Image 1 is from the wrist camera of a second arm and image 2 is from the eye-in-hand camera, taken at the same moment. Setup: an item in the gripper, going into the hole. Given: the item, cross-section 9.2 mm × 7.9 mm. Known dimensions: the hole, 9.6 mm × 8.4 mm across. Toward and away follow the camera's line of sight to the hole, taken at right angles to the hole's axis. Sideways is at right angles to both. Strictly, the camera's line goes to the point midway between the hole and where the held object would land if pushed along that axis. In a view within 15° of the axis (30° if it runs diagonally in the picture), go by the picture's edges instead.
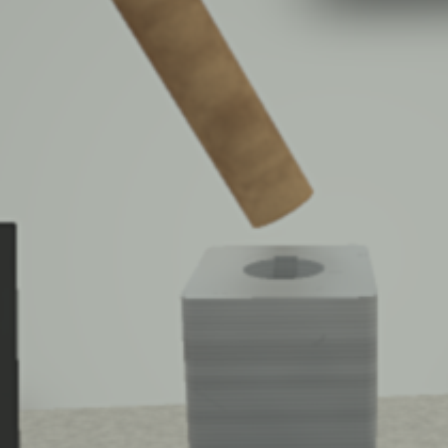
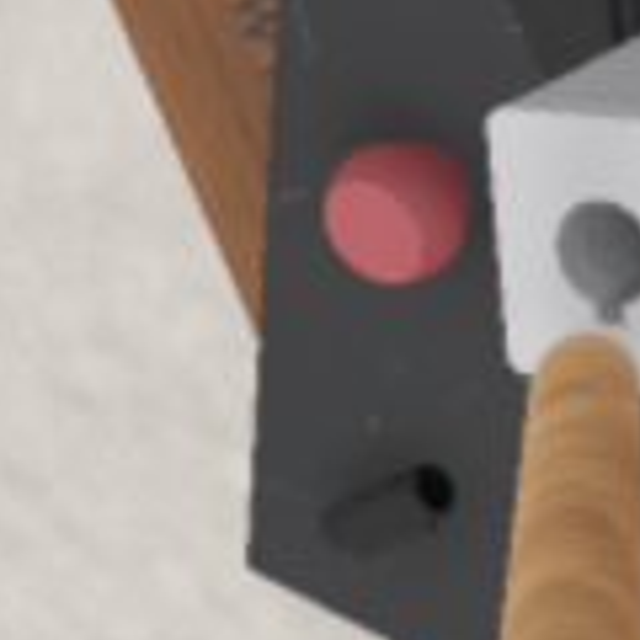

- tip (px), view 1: [282, 208]
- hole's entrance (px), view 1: [283, 268]
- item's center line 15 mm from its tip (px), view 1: [210, 88]
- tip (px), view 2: [586, 386]
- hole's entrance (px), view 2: [605, 254]
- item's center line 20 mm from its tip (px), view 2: [582, 489]
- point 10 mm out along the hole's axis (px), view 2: [534, 302]
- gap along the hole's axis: 4.7 mm
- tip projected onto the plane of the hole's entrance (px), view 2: [617, 362]
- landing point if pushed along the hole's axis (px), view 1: [283, 249]
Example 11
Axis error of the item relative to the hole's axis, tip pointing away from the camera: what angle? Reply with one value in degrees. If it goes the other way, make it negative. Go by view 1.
+4
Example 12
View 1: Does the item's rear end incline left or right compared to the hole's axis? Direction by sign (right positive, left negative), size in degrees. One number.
-29
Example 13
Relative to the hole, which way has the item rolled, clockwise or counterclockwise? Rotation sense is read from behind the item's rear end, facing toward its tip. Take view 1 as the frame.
counterclockwise
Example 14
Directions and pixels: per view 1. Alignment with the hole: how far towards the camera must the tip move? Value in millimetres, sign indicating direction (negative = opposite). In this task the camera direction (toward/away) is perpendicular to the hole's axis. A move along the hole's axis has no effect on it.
+8.3
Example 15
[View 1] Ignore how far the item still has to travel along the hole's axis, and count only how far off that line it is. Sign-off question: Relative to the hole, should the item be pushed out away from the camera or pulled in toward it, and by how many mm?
In toward the camera, 8.3 mm
